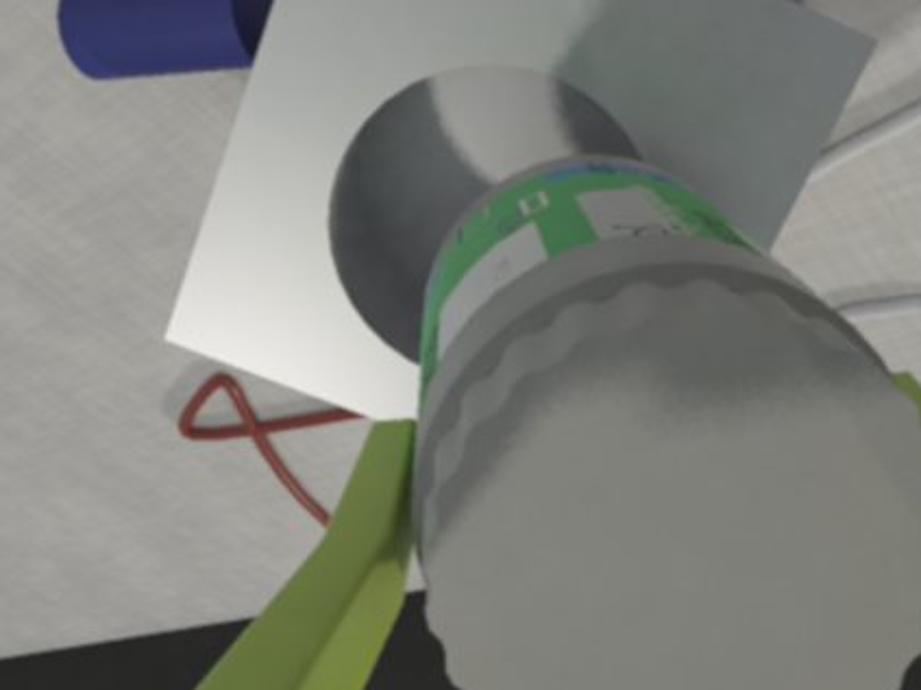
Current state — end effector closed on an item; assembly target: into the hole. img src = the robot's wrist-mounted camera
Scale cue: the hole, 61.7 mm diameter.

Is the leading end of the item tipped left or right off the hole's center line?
Left
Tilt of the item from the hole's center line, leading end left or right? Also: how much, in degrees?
Left, 4°
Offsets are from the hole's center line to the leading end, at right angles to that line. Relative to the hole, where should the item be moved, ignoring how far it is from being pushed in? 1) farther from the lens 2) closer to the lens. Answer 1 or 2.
2
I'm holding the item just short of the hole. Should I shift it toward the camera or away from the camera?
I should shift it toward the camera.
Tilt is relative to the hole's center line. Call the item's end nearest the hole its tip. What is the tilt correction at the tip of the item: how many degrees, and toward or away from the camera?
4° toward the camera
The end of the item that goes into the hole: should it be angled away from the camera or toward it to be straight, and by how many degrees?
Toward the camera, 4°
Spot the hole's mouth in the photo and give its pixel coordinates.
[492, 232]
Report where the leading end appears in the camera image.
[586, 316]
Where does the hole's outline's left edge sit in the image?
[328, 233]
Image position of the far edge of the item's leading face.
[586, 455]
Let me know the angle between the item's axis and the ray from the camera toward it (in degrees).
17°
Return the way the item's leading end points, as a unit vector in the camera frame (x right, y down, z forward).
[-0.07, -0.32, 0.95]
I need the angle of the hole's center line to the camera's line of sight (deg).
16°
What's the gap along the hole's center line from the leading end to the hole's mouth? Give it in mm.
10.4 mm
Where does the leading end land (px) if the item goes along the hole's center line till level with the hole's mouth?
[584, 297]
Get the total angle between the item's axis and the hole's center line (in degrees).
6°
